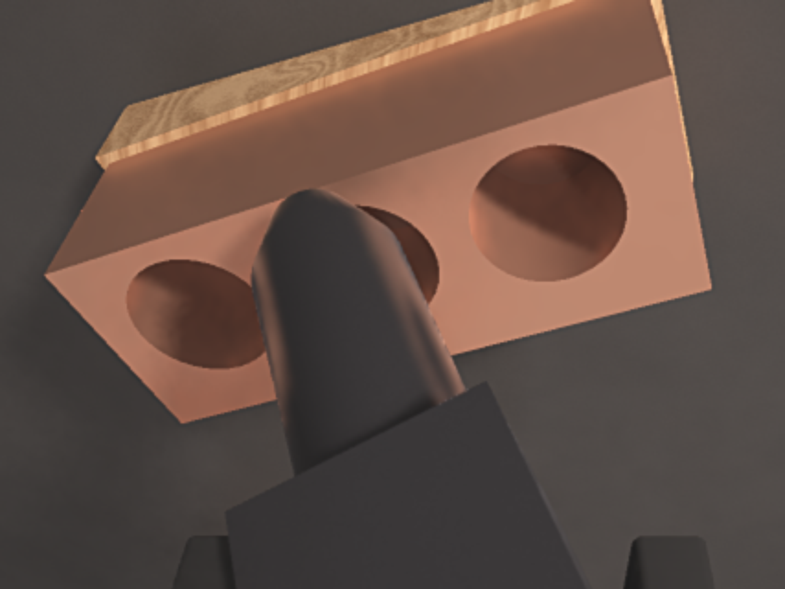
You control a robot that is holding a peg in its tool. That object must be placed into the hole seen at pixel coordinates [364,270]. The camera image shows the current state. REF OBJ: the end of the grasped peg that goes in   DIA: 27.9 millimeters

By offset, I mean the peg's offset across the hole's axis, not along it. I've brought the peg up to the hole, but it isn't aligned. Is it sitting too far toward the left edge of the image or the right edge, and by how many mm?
The left edge, 12 mm

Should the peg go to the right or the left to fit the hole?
It should go to the right.

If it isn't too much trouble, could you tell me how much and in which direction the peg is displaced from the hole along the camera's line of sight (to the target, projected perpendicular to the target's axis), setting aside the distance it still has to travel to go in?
15 mm toward the camera

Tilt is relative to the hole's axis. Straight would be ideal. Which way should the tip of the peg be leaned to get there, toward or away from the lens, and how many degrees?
Toward the lens, 7°

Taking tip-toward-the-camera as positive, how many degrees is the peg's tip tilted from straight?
-7 degrees

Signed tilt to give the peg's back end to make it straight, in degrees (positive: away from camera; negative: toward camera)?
+7°

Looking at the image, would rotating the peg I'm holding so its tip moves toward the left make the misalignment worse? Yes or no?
Yes
